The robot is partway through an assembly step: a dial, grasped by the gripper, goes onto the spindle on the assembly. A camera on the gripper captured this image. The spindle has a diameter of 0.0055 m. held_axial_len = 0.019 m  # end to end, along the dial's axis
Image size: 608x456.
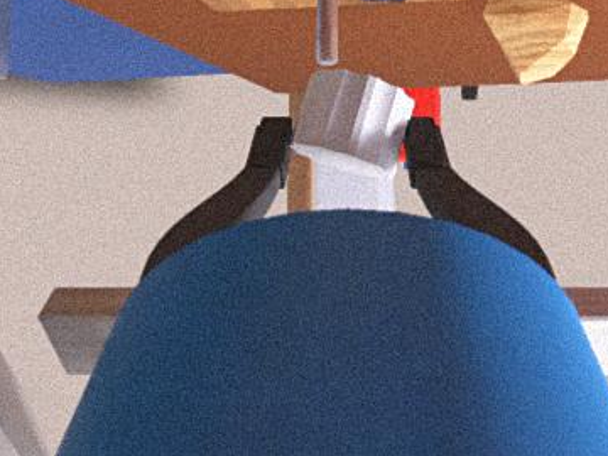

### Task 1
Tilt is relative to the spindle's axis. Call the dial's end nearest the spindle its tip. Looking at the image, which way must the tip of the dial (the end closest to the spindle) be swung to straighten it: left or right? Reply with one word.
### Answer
left

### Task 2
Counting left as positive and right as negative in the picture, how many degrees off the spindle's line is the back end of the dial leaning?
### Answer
17°

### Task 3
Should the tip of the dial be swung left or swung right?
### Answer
It should be swung left.

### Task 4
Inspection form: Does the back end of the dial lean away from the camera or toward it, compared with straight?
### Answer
The back end leans 7° toward the camera.

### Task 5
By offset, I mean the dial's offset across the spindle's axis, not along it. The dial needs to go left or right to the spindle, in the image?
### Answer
Left

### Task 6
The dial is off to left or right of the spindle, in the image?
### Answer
Right

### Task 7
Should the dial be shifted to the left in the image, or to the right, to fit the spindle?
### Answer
It should be shifted to the left.
